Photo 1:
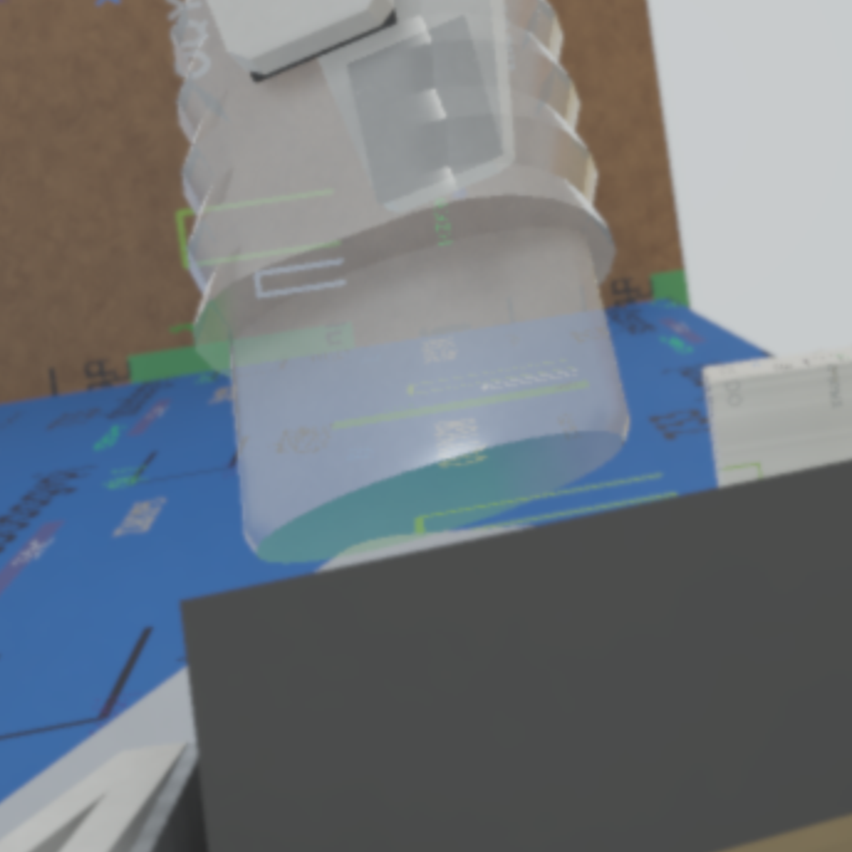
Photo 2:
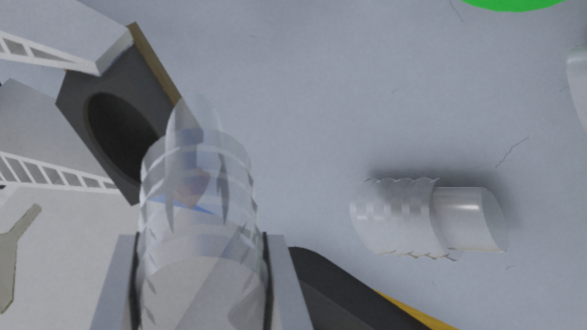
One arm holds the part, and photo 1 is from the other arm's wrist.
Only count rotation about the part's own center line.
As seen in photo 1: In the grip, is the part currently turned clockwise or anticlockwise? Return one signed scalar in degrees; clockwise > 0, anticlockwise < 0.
0

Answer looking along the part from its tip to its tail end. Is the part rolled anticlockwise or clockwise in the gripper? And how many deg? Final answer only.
0°

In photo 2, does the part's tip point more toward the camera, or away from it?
Away
